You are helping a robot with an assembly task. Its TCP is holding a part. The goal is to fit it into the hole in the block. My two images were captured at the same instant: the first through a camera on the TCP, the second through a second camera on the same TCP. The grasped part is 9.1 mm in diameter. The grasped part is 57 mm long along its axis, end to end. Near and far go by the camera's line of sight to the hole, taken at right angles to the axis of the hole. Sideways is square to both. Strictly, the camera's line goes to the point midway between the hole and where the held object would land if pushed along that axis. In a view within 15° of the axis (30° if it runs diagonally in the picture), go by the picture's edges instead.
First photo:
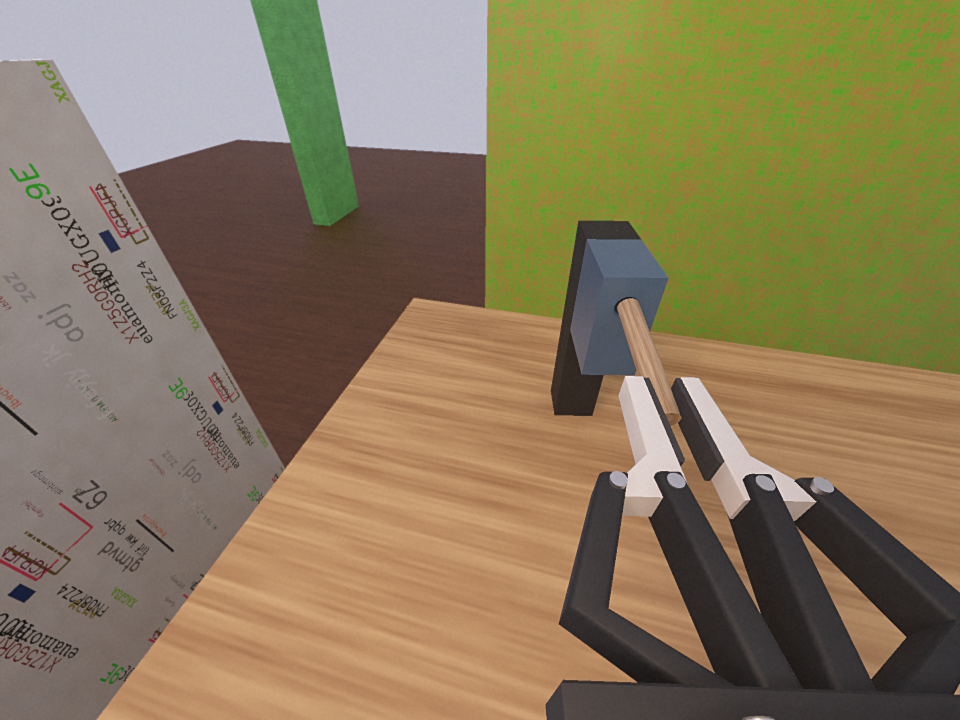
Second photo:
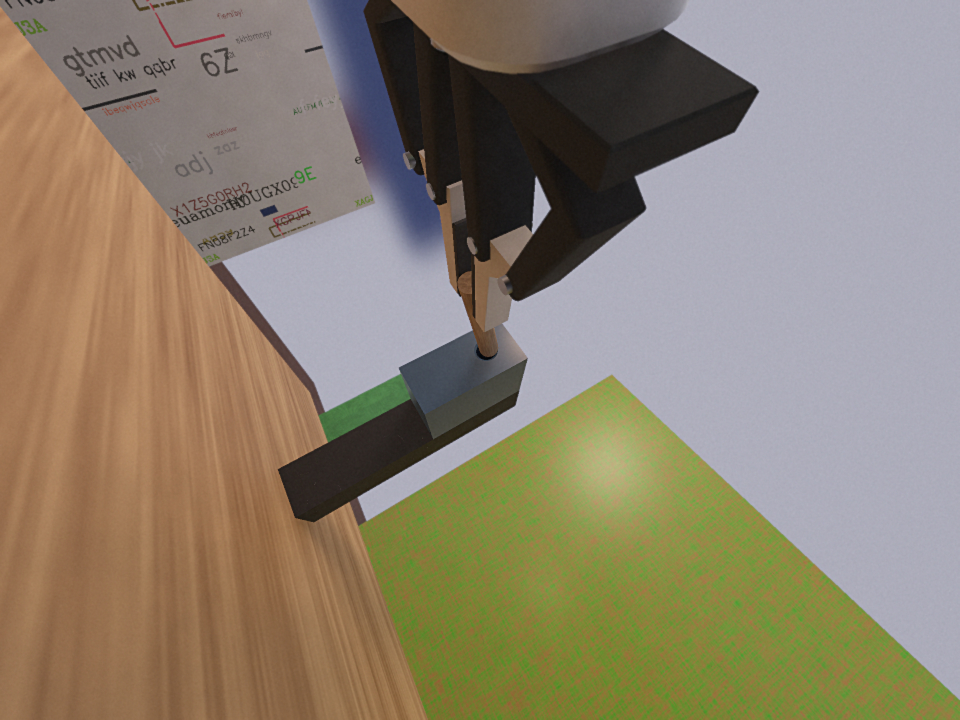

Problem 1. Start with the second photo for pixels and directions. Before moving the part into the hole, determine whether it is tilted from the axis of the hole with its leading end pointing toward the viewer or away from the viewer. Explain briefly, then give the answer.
Leading end at [488, 347]
50 mm back along its center line: [473, 293]
If it were straight, that would be at [493, 280]
The difference has a component of 12.6 px toward the viewer
At about 2.22 px/mm, that's 12.6 / 2.22 = 5.7 mm
Its back end leans asin(5.7 / 50) = 7° that way, so its leading end points away from the viewer
=> away

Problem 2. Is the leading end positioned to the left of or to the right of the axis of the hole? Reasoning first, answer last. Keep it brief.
Leading end at [488, 347], hole at [485, 350]
Gap along the axis ≈ 1.0 mm
Pushed straight in, it lands at [488, 348]
Its miss has a component of 2.7 px to the right
Scale that way ≈ 2.08 px/mm
Offset = 2.7 / 2.08 = 1.3 mm
=> right

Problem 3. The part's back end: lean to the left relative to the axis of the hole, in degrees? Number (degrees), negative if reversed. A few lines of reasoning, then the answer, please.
Leading end at [488, 347]
50 mm back along its center line: [473, 293]
If it were straight, that would be at [493, 280]
The difference has a component of 18.8 px to the left
At about 2.77 px/mm, that's 18.8 / 2.77 = 6.8 mm
Its back end leans asin(6.8 / 50) = 8° that way, so its leading end points to the right
=> 8
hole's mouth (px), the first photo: [626, 308]
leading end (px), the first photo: [628, 306]
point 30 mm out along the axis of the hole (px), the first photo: [647, 350]
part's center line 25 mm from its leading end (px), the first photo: [642, 349]
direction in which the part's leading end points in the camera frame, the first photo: [0.01, -0.77, 0.64]
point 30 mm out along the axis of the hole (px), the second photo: [487, 314]
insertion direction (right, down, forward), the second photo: [-0.01, 0.46, 0.89]
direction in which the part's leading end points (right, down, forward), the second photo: [0.13, 0.36, 0.92]
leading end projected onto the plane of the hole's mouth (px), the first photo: [627, 305]
